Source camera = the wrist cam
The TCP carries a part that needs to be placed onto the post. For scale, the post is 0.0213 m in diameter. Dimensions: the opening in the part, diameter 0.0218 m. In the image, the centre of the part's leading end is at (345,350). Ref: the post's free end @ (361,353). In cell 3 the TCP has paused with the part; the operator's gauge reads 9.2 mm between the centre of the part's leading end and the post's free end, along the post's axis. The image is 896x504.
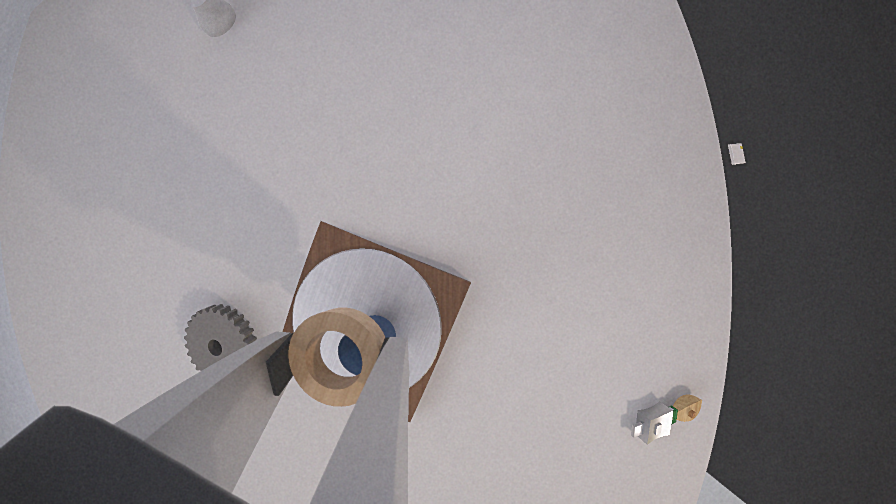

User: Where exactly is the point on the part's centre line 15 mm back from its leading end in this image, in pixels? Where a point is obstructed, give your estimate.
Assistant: (334,359)
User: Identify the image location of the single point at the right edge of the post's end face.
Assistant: (385,354)
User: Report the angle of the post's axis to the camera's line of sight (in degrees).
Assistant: 22°
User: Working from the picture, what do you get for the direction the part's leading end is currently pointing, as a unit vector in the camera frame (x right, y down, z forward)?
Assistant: [-0.01, 0.04, 1.00]
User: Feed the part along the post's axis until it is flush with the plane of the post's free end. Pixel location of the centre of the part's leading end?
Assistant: (351,344)
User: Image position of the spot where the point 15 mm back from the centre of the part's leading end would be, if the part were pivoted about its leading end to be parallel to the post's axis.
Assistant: (334,362)
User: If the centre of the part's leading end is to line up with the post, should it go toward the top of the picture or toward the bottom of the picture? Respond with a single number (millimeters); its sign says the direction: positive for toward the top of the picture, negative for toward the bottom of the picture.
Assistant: -3.7
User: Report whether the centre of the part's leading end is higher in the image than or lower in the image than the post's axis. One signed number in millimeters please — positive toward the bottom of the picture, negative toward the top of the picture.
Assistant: -3.7
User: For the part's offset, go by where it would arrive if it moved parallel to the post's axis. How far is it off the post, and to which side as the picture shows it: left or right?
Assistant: 4.3 mm to the left
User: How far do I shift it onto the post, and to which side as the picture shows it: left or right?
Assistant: 4.3 mm to the right
